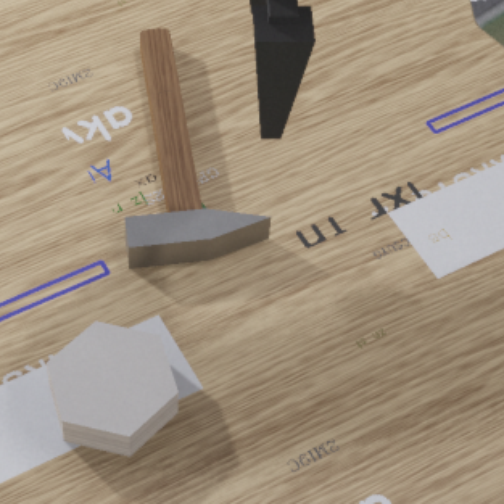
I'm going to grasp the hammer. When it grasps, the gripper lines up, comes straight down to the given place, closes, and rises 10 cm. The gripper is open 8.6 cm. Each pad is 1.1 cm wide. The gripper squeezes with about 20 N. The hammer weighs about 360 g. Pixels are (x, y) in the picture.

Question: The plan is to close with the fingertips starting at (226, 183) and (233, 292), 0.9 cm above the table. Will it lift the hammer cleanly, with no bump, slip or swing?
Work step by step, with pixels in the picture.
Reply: Way in: clear.
The fingers overlap it by 1.5 cm from their tips.
Width at the pads: 1.8 cm
Once gripped, the pads press on it about 15° from head-on.
Weight: about 360 g
Center of mass: (182, 224), 3.1 cm horizontally from the middle of where it's gripped
The pads can hold that.
Answer: Yes.
